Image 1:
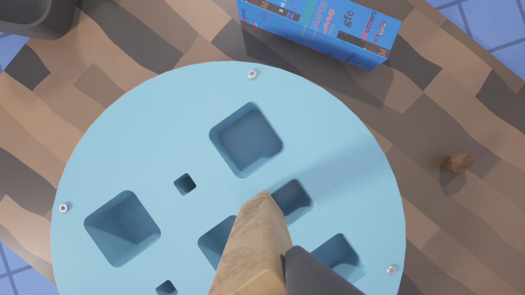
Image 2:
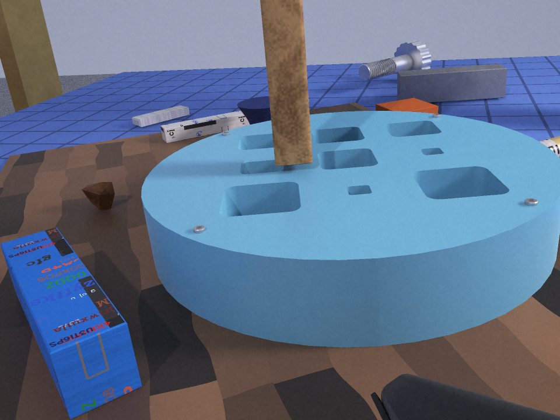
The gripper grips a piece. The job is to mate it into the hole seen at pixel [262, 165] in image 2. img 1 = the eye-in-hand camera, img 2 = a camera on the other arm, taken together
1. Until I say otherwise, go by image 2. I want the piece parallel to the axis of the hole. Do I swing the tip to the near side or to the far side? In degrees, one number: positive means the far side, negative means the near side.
0
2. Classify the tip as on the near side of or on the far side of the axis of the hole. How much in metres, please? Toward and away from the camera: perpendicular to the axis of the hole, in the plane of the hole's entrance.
0.008 m to the near side
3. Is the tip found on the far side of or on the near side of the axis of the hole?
Near side
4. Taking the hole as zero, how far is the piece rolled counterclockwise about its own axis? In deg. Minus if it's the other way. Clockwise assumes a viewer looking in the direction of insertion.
0
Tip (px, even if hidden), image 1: (261, 211)
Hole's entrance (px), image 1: (291, 202)
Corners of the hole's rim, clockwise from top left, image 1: (266, 198), (296, 177), (316, 206), (287, 227)
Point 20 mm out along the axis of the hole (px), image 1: (295, 209)
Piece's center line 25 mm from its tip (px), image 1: (261, 222)
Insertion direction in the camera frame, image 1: [0.00, 0.00, 1.00]
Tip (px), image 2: (293, 159)
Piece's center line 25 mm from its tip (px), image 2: (290, 115)
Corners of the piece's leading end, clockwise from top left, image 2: (275, 155), (309, 152), (312, 163), (276, 166)
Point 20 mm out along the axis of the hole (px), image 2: (258, 132)
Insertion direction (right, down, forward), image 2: [0.08, 0.91, 0.40]
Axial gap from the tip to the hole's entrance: 0.005 m
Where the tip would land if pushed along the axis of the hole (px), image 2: (294, 167)
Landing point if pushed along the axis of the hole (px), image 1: (261, 209)
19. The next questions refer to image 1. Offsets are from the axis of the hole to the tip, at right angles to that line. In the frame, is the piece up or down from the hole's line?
It's down from the line in the frame.
